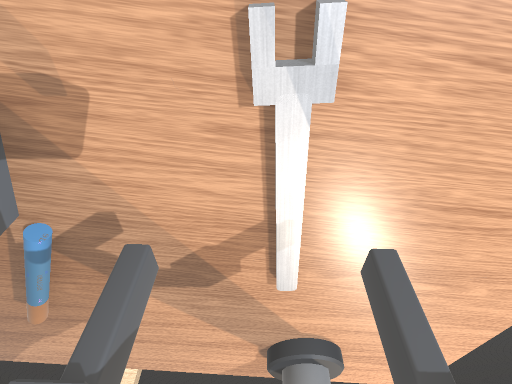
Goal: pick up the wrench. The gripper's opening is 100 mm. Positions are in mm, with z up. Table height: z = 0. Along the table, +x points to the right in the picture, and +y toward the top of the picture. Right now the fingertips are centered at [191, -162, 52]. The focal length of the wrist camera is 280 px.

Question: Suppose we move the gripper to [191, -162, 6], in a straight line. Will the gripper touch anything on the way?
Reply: No

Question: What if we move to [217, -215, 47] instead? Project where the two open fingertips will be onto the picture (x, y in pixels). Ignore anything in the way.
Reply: [220, 304] and [383, 308]

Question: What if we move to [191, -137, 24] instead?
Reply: [161, 181] and [361, 184]
